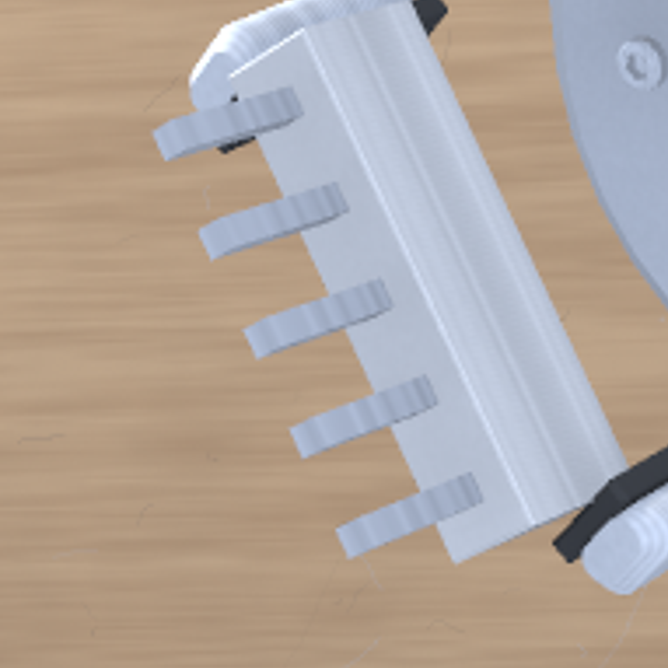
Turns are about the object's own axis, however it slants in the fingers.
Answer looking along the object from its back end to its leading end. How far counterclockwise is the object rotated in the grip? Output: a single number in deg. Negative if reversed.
+16
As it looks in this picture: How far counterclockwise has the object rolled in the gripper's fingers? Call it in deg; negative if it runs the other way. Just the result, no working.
-16
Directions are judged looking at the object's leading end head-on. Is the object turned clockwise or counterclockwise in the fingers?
clockwise
